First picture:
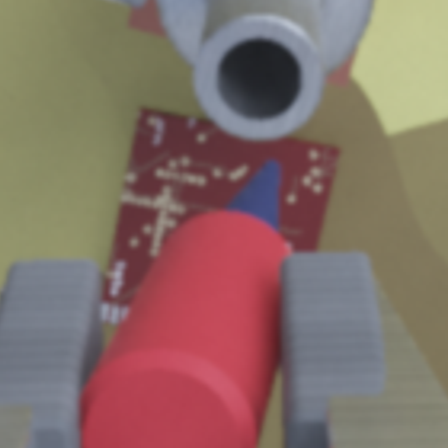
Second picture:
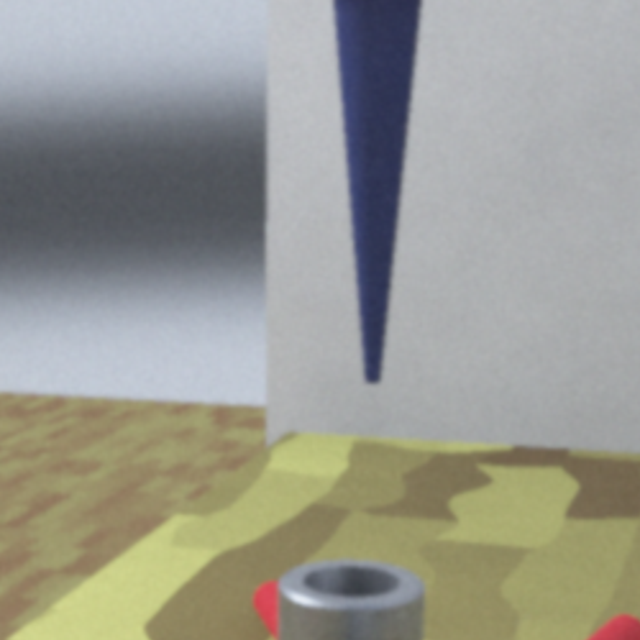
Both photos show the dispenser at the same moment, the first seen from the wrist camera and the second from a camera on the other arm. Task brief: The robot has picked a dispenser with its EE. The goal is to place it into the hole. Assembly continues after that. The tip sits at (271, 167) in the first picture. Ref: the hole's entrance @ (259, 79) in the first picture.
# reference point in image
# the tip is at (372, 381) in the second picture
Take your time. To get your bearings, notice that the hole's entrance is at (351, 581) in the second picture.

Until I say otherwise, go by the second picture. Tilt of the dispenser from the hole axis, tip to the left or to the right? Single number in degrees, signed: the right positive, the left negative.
1
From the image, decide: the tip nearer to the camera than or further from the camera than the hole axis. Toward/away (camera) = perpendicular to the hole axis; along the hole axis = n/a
Further
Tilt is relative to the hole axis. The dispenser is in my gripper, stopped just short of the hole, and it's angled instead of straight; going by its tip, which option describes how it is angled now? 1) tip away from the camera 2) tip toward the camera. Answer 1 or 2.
1
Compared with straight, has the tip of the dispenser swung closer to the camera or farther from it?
farther
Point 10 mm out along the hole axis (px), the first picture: (257, 103)
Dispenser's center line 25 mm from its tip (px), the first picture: (246, 231)
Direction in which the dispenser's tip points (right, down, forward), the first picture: [0.09, -0.19, 0.98]
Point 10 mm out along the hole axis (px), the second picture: (353, 494)
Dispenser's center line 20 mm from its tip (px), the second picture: (375, 193)
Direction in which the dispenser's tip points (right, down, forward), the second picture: [0.07, 0.90, 0.43]
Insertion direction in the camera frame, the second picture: [0.03, 0.95, 0.32]
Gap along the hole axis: 21.7 mm
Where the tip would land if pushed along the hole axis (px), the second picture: (367, 570)
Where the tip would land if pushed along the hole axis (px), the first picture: (274, 108)
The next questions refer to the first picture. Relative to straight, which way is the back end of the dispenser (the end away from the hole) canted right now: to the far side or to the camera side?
Camera side
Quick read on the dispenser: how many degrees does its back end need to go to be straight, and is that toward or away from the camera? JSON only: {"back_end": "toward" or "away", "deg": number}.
{"back_end": "away", "deg": 5}
